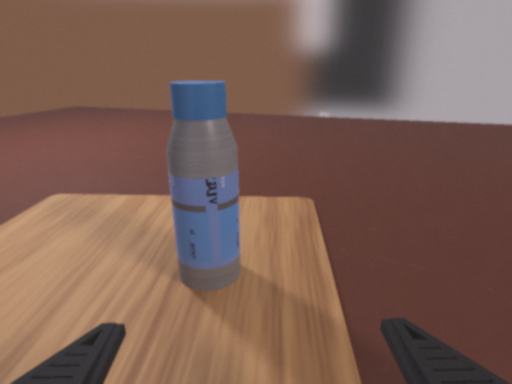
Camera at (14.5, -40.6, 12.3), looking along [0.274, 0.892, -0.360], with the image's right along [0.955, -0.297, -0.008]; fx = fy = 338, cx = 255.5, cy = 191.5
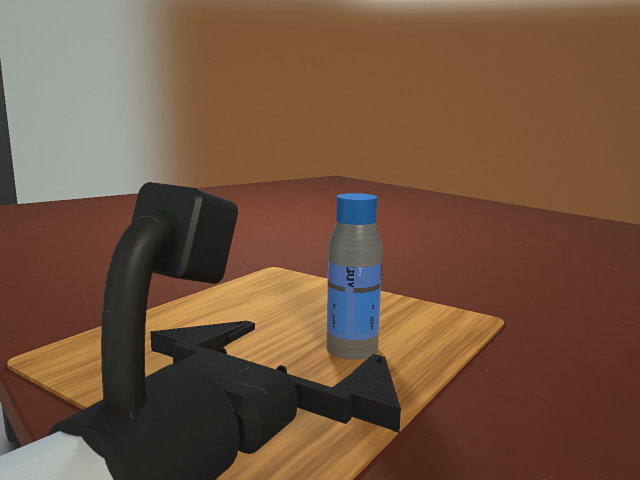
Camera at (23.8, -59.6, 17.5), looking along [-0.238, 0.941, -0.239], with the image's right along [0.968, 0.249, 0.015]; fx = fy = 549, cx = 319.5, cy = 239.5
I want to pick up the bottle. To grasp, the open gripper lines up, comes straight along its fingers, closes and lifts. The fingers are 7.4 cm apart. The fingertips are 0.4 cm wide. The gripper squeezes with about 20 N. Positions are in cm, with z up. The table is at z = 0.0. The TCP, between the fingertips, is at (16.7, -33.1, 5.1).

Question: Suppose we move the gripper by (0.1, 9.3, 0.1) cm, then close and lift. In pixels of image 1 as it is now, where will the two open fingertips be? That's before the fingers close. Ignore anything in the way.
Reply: (136, 204) and (274, 202)

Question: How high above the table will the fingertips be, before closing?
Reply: 5.2 cm

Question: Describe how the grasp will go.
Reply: A finger catches its edge, and pushes it aside.
